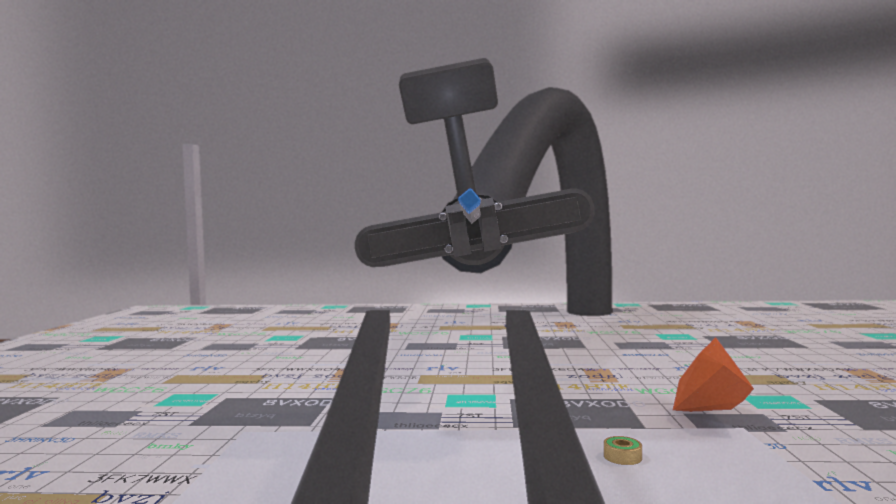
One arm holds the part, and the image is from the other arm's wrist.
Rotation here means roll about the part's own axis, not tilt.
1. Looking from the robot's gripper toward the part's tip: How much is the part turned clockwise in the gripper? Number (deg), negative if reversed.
29.6
